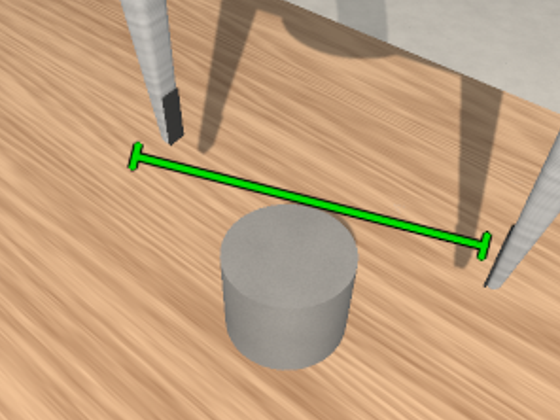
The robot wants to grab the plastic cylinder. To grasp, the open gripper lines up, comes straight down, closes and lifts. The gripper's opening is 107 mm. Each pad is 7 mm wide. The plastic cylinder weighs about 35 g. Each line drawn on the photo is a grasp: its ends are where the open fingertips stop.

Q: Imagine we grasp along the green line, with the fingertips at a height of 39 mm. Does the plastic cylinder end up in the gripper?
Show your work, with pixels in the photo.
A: Open fingertips: (135, 156) and (484, 246)
Way in: clear.
Between the pads: nothing. They close 7 mm short of it.
Answer: No.
